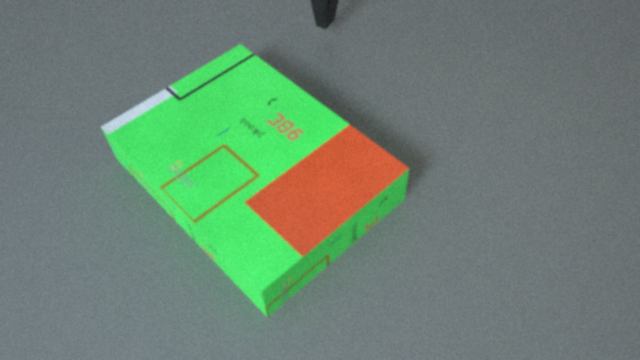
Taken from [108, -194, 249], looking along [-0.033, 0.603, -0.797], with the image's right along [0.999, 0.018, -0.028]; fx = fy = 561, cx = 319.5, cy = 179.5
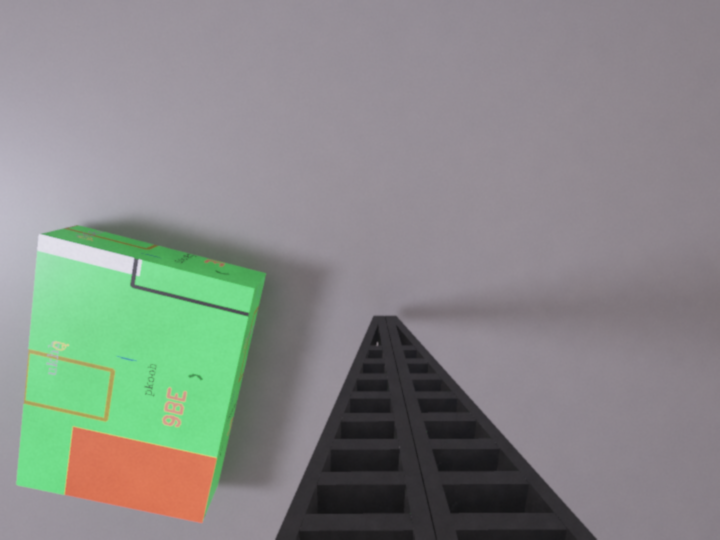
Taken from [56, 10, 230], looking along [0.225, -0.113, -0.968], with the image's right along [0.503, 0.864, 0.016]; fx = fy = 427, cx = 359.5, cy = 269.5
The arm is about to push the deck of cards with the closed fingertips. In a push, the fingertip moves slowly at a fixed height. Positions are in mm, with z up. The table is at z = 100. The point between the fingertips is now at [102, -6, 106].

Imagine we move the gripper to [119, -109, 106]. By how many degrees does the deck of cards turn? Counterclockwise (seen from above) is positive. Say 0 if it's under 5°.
-23
